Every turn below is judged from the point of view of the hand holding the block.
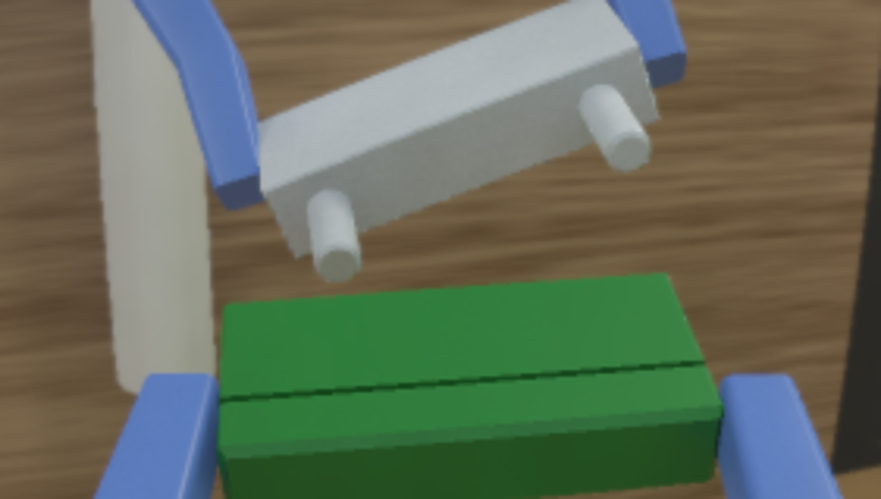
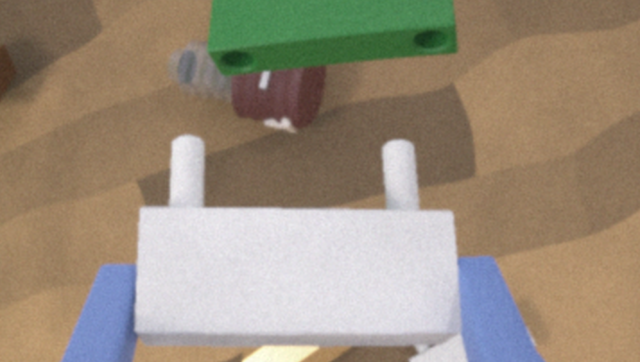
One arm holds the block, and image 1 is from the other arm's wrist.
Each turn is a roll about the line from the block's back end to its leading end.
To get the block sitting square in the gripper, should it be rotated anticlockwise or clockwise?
anticlockwise
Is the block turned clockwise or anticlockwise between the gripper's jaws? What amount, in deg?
6 deg clockwise
